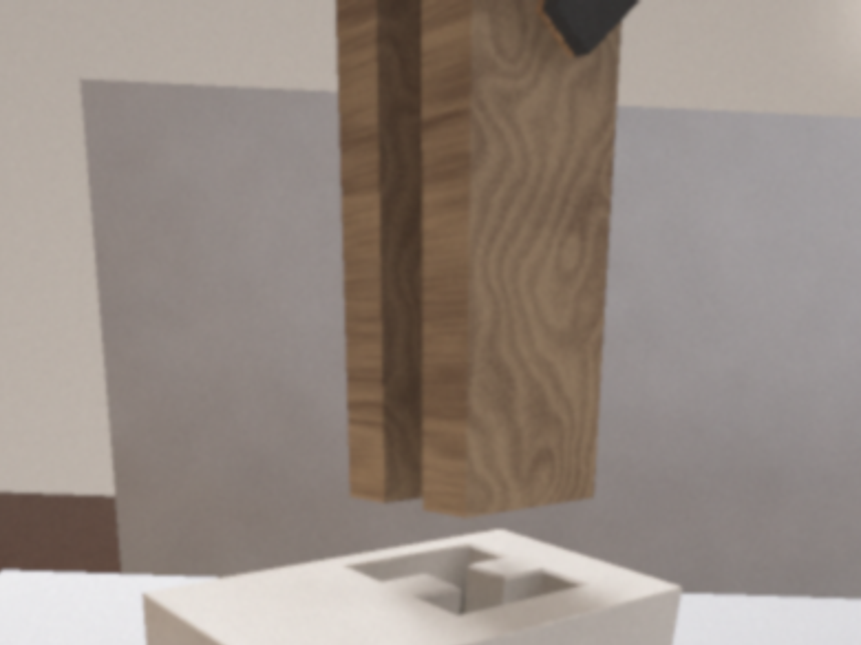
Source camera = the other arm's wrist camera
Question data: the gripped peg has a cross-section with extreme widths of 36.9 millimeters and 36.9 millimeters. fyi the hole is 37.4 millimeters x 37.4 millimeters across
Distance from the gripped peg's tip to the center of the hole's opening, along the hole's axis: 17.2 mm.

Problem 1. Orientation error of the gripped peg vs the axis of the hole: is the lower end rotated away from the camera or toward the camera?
toward

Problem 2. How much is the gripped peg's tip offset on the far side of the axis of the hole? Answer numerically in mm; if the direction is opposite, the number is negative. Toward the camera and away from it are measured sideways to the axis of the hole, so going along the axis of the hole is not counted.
0

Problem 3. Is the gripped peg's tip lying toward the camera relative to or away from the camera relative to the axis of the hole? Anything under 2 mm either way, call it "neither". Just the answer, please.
neither
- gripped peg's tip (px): (470, 497)
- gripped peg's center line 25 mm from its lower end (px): (471, 374)
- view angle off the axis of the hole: 73 degrees
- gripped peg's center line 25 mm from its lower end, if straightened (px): (479, 375)
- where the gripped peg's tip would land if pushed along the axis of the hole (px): (464, 574)
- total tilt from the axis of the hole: 5 degrees
